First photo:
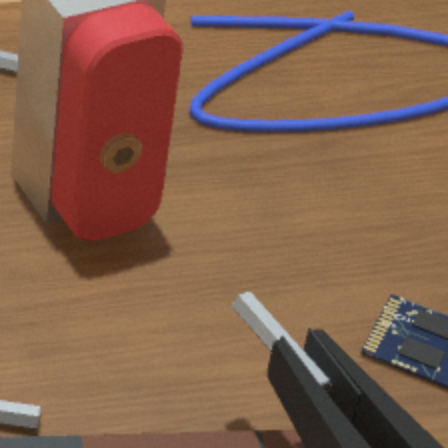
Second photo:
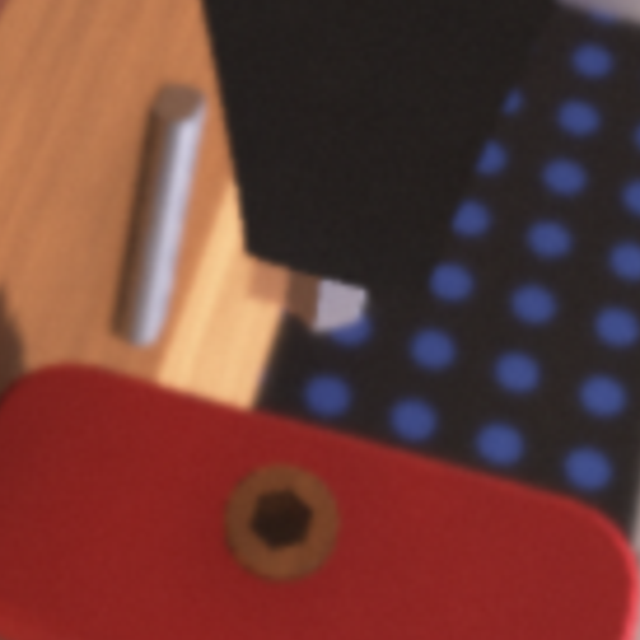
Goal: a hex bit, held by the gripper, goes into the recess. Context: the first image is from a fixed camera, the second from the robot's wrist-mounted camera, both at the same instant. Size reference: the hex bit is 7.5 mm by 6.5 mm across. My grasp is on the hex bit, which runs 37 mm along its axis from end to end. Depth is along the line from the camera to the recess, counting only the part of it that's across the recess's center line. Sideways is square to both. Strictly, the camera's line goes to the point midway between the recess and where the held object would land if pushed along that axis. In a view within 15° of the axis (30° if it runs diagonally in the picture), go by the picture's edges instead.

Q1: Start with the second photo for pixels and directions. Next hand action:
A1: Swing the hex bit's tail end 3° further from the camera, pivoting on its tip. Move the hex bit 1.7 mm to the left. Then slide it straight in.
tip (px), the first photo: [241, 300]
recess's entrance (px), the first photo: [123, 156]
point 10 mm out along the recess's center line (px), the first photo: [138, 175]
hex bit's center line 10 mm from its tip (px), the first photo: [262, 323]
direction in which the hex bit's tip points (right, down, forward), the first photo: [-0.40, -0.55, 0.73]
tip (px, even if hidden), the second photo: [326, 294]
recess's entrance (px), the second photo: [281, 519]
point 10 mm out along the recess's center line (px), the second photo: [284, 493]
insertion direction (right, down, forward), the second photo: [0.00, 0.42, 0.91]
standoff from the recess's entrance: 70.1 mm
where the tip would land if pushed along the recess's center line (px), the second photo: [294, 521]
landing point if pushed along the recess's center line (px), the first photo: [123, 152]
